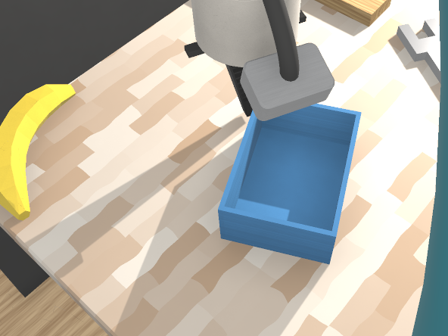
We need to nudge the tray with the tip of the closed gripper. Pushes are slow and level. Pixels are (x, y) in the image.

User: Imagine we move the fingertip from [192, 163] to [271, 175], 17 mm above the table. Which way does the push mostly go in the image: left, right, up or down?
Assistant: right

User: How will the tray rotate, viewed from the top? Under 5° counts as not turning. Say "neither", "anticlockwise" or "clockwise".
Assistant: neither
